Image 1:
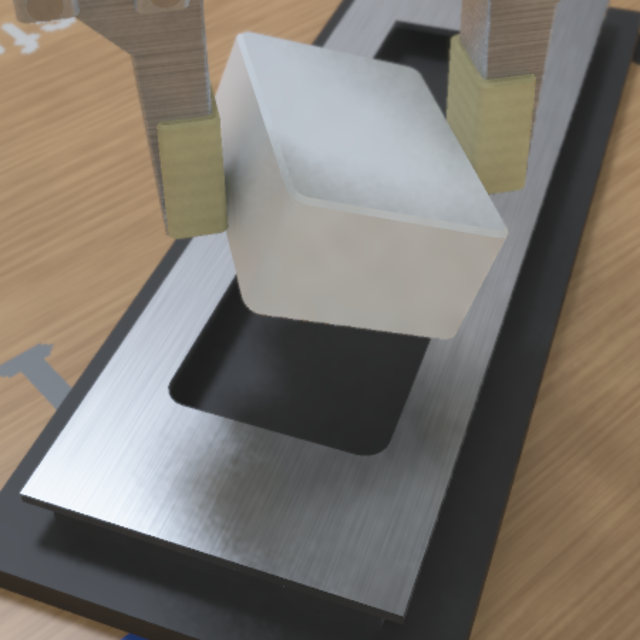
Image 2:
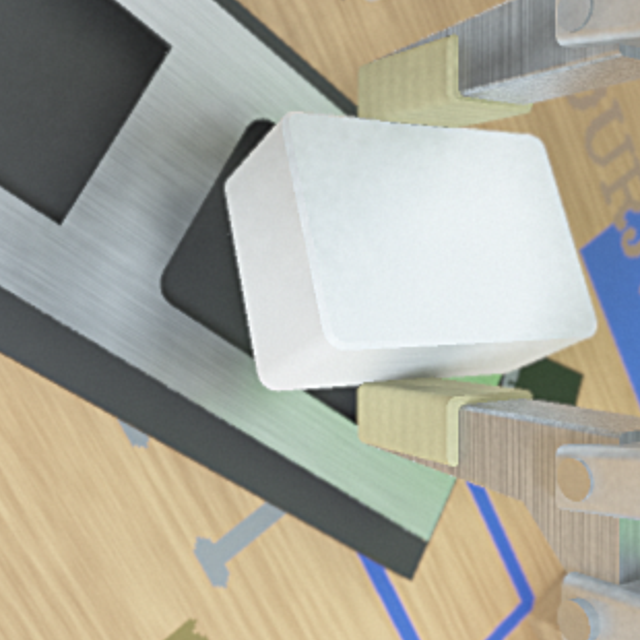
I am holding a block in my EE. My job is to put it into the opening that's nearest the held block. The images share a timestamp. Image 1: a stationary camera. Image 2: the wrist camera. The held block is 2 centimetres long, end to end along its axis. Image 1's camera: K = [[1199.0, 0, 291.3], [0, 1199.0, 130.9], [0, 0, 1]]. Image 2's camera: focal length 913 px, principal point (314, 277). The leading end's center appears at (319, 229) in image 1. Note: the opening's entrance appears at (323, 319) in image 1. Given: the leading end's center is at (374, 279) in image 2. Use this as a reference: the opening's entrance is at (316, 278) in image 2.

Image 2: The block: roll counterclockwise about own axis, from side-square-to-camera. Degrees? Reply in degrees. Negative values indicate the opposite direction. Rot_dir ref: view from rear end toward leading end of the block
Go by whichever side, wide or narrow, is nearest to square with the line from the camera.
-28
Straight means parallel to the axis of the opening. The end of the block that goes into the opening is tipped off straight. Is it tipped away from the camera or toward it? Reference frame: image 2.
away
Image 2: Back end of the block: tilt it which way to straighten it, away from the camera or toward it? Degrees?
Away from the camera, 2°
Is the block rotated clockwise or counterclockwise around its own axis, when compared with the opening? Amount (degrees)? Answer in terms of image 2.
counterclockwise, 32 degrees
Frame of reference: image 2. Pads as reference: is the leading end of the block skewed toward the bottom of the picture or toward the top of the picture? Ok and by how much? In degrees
down, 21 degrees
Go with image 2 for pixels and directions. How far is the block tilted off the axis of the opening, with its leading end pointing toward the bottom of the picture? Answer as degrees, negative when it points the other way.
21
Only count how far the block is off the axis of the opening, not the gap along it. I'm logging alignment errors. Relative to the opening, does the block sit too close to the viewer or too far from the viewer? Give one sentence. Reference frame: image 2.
It sits too close to the viewer.
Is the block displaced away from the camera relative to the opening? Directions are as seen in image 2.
No
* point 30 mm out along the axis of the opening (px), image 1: (321, 175)
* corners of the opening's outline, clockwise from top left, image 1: (276, 207), (466, 248), (382, 462), (159, 399)
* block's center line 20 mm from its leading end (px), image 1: (364, 124)
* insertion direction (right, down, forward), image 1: [0.03, 0.82, 0.58]
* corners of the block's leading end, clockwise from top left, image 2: (225, 181), (463, 193), (510, 369), (262, 387)
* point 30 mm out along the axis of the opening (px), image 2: (425, 278)
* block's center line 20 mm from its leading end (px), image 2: (450, 227)
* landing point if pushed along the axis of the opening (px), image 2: (311, 279)
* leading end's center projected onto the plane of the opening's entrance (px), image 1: (320, 315)
